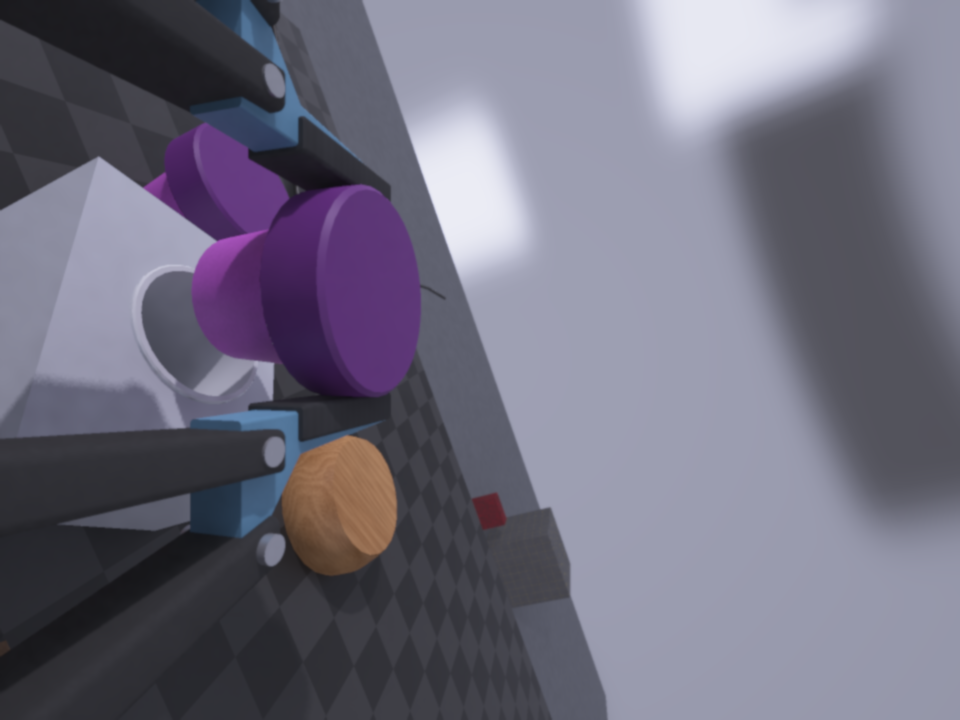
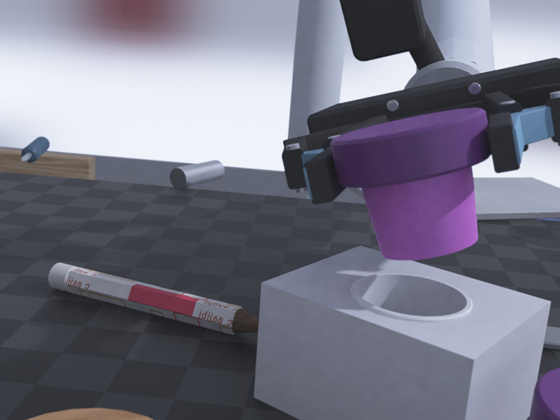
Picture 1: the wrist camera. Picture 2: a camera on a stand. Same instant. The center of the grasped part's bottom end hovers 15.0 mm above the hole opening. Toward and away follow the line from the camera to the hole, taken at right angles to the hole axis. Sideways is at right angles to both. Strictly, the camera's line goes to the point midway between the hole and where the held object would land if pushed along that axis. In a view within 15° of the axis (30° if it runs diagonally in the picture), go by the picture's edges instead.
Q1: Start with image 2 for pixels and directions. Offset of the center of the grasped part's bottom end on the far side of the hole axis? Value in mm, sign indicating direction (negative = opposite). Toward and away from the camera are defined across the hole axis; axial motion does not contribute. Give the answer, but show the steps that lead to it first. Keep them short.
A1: Image 2: leading end at (429, 245), hole at (411, 294)
Image 1: leading end at (243, 299), hole at (205, 333)
Let g be the gap along the axis, d the offset away from image 2's camera, and s the offset to the right in image 2
s ≈ 3.4 mm
In image 2 it looks 14.9 mm out along the axis: 0.93 g + 0.36 d = 14.9
In image 1 it looks 10.5 mm out along the axis: 0.75 g - 0.63 d + 0.19 s = 10.5
Solving: g = 15.1 mm, d = 2.3 mm
So: 2.3
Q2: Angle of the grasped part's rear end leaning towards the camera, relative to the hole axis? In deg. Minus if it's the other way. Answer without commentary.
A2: -2
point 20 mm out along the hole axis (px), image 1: (270, 307)
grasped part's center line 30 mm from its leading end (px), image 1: (355, 294)
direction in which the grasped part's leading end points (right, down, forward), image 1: [-0.96, 0.00, 0.27]
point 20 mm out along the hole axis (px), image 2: (419, 230)
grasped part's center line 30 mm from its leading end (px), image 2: (409, 146)
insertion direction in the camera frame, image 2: [-0.07, 0.96, 0.27]
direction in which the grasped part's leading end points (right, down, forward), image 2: [0.22, 0.96, 0.16]
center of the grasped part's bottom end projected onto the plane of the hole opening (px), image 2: (423, 292)
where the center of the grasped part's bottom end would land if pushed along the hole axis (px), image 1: (193, 319)
